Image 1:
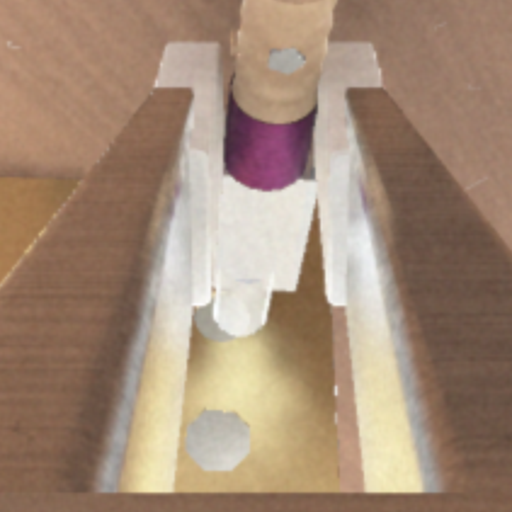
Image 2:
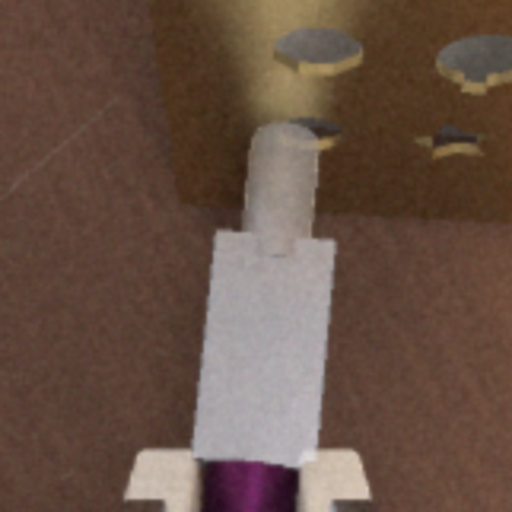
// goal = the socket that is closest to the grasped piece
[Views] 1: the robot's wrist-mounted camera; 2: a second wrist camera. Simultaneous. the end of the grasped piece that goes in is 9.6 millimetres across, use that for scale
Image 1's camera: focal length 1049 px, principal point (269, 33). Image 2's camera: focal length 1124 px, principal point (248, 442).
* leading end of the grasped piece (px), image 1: (239, 315)
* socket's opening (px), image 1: (222, 316)
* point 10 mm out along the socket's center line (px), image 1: (223, 287)
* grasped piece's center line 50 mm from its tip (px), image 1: (266, 143)
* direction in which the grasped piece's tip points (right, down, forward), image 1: [-0.10, 0.69, 0.72]
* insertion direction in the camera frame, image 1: [-0.06, 0.68, 0.73]
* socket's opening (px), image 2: (308, 134)
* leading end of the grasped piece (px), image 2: (286, 135)
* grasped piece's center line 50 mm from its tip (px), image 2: (250, 489)
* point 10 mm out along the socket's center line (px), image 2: (304, 201)
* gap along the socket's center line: 0.3 mm
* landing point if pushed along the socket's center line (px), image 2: (286, 133)
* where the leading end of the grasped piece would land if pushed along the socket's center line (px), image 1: (239, 315)

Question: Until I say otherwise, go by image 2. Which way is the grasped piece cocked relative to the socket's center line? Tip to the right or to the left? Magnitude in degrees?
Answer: right, 2°

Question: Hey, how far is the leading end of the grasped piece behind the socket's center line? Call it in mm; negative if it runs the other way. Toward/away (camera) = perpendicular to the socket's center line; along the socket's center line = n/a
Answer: +0.1

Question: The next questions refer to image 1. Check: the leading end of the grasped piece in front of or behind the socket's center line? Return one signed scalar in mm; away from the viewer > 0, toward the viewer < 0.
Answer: +0.2
